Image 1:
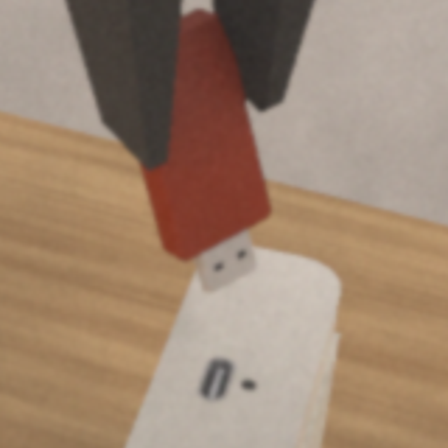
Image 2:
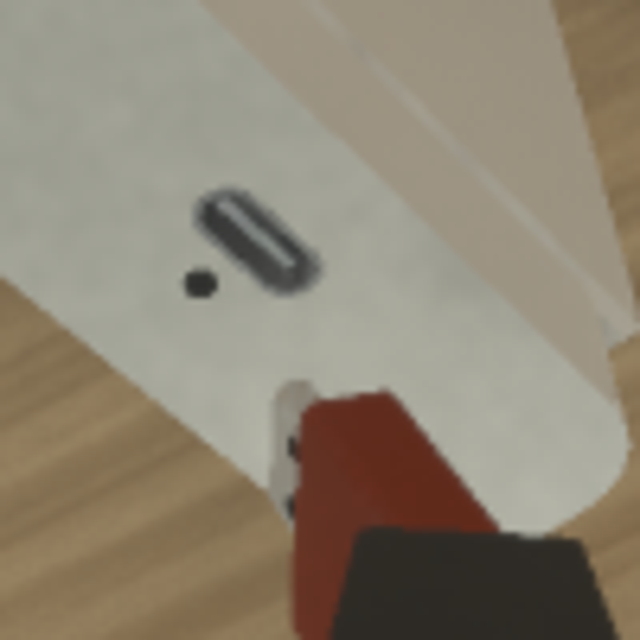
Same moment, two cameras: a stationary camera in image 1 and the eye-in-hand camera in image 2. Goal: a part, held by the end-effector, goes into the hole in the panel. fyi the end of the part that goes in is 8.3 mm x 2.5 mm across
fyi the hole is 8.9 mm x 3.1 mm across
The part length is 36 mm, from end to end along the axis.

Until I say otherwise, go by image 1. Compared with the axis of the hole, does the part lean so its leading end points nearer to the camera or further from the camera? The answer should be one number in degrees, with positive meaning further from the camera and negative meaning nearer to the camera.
-3

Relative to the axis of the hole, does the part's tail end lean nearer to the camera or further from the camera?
Further

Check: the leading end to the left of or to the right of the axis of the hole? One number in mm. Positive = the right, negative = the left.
0.1

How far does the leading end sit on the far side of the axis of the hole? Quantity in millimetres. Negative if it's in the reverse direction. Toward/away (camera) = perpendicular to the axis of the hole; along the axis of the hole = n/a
0.2

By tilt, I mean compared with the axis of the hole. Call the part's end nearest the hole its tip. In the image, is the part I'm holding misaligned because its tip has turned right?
Yes

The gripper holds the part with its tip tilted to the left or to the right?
The tip is tilted to the right.

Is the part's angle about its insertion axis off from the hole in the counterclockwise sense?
No.

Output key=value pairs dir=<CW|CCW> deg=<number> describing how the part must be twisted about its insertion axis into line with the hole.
dir=CCW deg=43

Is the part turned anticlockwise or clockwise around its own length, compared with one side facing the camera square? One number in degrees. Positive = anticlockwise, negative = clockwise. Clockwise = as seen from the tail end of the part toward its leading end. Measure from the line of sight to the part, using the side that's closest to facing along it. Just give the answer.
27
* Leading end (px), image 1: (230, 278)
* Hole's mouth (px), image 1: (216, 379)
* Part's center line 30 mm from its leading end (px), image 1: (177, 76)
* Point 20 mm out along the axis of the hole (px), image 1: (232, 258)
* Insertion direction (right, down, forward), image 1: [-0.03, 0.82, 0.57]
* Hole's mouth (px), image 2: (258, 242)
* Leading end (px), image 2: (290, 442)
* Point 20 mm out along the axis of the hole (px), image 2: (296, 483)
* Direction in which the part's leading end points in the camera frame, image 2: [-0.40, -0.56, 0.73]
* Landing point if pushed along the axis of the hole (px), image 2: (259, 245)
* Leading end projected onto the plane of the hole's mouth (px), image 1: (217, 378)
